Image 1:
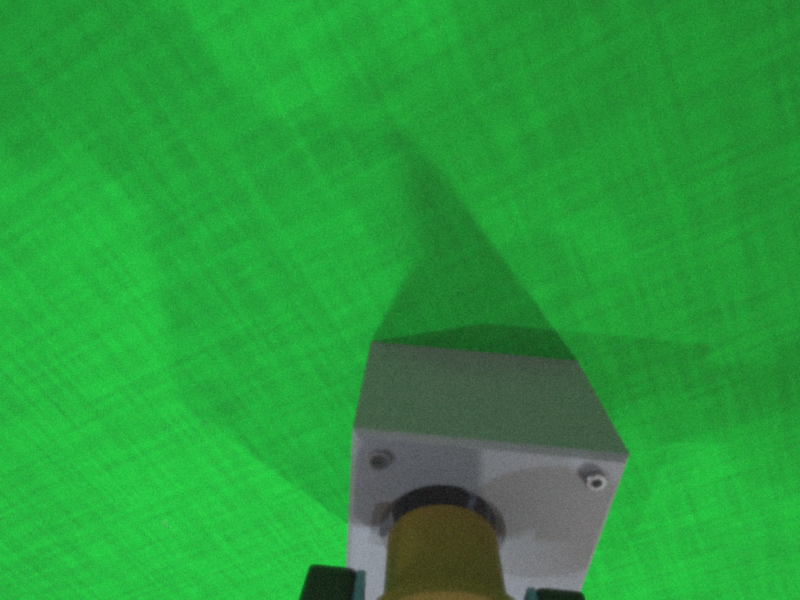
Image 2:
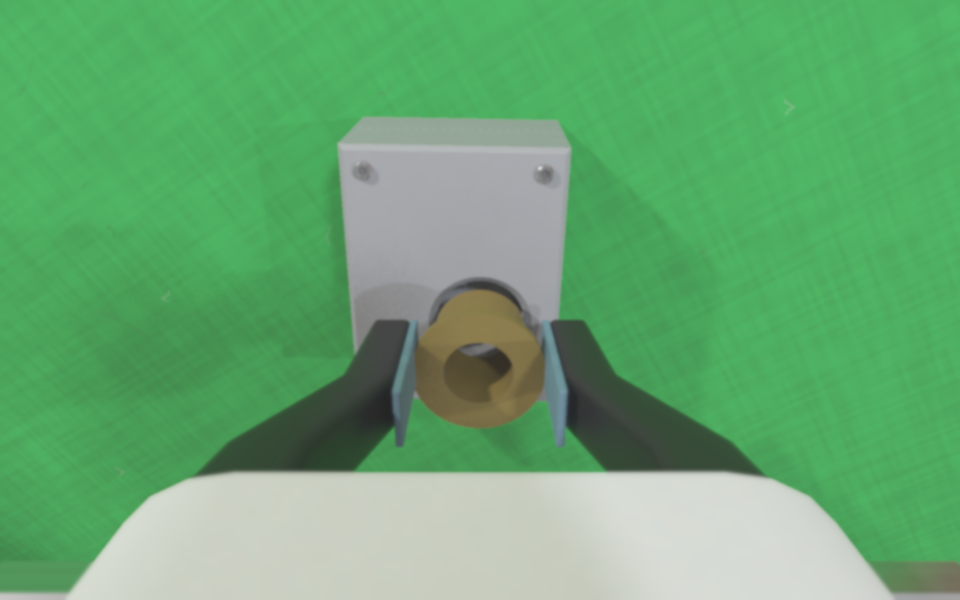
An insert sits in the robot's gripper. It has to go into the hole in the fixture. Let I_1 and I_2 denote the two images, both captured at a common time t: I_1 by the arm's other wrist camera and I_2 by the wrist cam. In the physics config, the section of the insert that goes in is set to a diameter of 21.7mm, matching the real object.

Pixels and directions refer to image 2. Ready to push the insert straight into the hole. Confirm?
Yes. It's lined up and straight, so slide it straight in.
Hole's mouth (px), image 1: (442, 532)
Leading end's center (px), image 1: (442, 545)
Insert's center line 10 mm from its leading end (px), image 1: (444, 594)
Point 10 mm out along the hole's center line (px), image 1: (443, 578)
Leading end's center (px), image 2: (480, 330)
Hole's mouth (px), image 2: (480, 324)
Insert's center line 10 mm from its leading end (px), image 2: (479, 351)
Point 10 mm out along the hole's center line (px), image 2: (479, 344)
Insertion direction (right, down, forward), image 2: [0.02, -0.43, 0.90]
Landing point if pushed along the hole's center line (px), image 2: (480, 324)
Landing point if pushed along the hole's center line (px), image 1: (441, 532)
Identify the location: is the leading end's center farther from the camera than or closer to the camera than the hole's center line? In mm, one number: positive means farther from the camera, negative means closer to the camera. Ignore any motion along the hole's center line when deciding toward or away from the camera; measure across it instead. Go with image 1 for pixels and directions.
0.0
